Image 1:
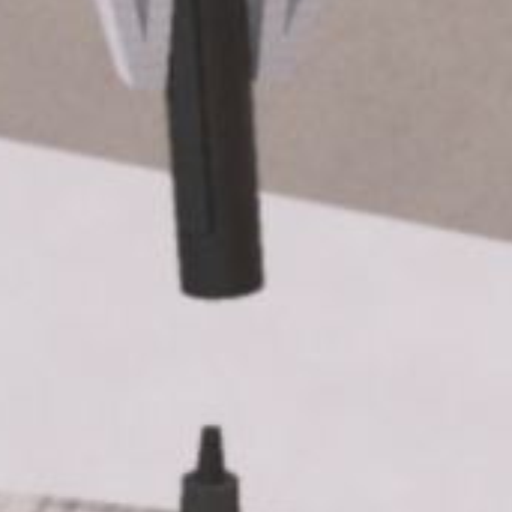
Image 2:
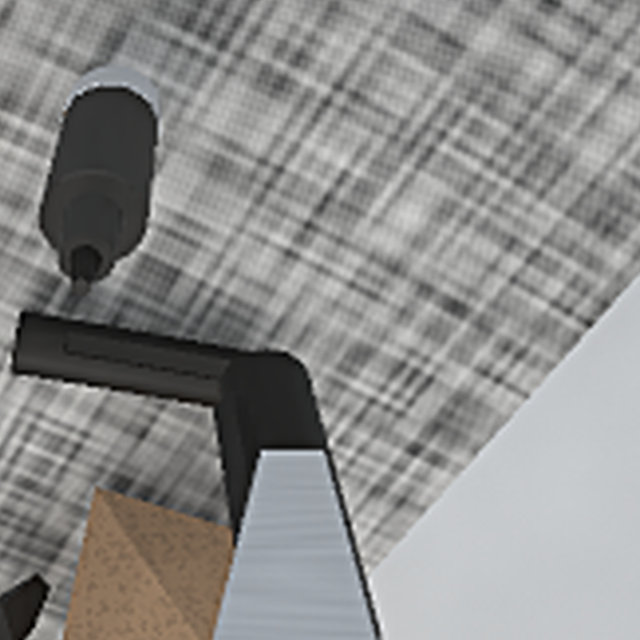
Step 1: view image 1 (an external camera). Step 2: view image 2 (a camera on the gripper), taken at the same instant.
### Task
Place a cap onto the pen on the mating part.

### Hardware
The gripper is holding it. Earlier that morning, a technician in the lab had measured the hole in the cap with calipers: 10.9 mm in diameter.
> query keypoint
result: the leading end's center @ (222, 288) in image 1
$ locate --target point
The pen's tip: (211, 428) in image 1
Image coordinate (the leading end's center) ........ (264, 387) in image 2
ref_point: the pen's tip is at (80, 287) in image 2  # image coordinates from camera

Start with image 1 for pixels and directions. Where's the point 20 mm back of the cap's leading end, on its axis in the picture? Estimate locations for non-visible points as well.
(213, 156)
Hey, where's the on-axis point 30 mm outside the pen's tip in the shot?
(215, 227)
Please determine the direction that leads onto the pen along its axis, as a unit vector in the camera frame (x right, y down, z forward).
[-0.03, 0.87, 0.50]
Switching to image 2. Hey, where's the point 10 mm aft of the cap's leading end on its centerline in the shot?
(273, 428)
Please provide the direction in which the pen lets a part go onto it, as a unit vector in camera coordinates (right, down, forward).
[-0.05, -0.71, 0.70]
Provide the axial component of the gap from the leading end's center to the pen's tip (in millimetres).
11.3
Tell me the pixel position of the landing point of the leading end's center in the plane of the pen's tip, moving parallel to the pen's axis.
(262, 341)
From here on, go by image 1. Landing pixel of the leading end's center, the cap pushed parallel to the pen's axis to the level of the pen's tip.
(221, 359)
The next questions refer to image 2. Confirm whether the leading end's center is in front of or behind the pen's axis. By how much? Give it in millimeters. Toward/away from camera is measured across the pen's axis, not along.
7.6 mm behind
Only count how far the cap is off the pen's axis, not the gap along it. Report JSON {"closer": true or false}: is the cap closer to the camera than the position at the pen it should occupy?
{"closer": false}
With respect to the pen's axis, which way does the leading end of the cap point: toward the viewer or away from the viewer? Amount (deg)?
4 degrees away
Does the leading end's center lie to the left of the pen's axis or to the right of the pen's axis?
Right
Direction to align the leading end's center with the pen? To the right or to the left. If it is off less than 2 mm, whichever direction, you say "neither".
Left
